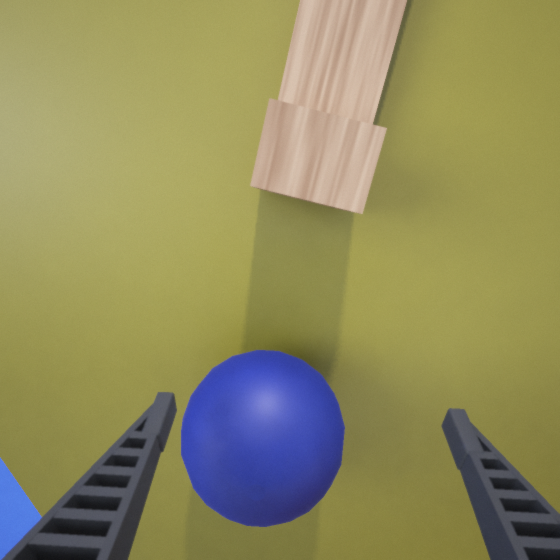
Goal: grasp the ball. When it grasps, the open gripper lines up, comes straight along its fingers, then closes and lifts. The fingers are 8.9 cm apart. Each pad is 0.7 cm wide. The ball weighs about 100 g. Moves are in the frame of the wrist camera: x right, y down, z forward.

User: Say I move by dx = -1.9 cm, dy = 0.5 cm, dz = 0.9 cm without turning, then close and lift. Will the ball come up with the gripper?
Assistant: No.
